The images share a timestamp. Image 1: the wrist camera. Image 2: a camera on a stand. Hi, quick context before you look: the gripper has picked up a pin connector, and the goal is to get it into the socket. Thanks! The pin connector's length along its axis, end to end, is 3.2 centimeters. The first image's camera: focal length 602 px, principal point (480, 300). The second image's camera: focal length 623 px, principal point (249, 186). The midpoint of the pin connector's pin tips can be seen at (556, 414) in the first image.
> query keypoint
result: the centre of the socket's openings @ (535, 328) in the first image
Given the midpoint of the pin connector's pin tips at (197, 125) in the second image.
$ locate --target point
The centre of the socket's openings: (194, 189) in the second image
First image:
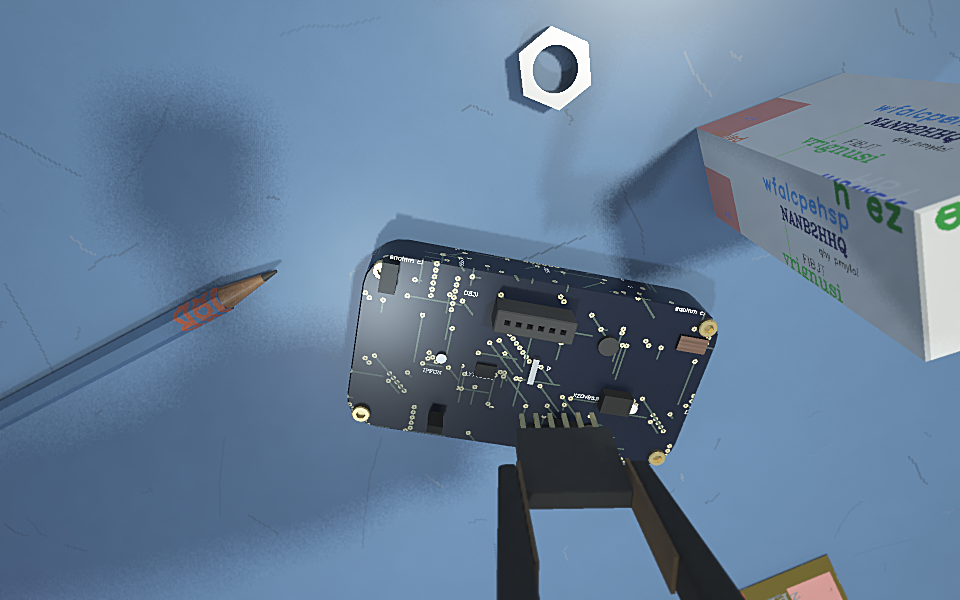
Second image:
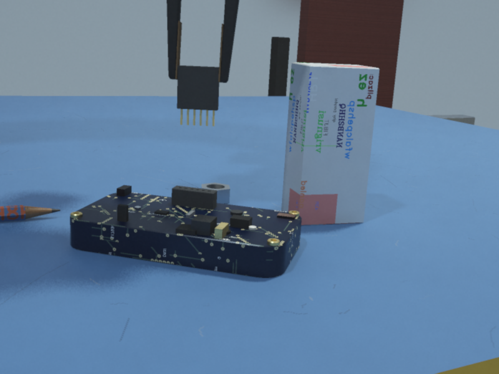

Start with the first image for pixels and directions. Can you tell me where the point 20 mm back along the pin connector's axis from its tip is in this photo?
(569, 464)
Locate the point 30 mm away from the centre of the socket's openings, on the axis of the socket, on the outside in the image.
(549, 379)
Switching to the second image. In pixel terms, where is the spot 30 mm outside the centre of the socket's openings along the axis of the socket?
(196, 137)
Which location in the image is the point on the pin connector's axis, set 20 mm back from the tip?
(198, 88)
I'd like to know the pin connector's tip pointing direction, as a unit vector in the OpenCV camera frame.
[-0.04, 0.98, 0.21]
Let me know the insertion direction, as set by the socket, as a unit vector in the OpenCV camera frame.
[-0.05, 0.97, 0.24]
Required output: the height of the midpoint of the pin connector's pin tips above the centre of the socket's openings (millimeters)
37
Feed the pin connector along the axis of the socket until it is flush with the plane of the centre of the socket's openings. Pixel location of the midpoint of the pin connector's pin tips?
(195, 191)
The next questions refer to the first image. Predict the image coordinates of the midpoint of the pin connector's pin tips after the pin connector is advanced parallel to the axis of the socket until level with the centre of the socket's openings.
(538, 344)
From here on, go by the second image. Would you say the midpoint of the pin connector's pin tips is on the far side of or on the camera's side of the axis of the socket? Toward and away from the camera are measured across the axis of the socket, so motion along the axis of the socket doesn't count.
Camera's side
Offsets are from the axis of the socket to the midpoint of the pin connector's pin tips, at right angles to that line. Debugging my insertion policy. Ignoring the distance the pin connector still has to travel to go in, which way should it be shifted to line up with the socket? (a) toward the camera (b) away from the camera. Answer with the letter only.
b
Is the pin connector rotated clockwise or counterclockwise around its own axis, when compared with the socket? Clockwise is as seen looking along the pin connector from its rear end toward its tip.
Counterclockwise
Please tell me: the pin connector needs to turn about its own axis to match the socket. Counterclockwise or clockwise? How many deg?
12° clockwise
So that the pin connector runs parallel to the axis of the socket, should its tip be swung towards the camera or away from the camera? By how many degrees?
2° away
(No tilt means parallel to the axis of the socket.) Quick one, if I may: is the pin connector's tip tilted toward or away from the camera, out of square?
Toward
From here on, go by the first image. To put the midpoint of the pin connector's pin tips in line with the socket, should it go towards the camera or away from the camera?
Towards
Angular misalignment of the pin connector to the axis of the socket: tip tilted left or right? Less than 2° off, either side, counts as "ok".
ok
